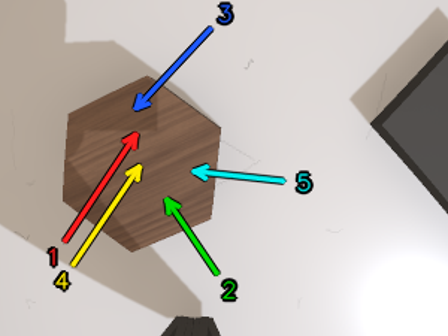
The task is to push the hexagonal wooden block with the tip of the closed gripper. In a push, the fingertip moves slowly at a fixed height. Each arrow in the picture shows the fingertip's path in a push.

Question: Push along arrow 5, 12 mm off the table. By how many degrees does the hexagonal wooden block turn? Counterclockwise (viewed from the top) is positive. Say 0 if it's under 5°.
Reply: 0

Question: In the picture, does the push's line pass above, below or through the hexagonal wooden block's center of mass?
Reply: Through it

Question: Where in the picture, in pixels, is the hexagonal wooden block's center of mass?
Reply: [143, 163]

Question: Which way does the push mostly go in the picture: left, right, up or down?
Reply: left
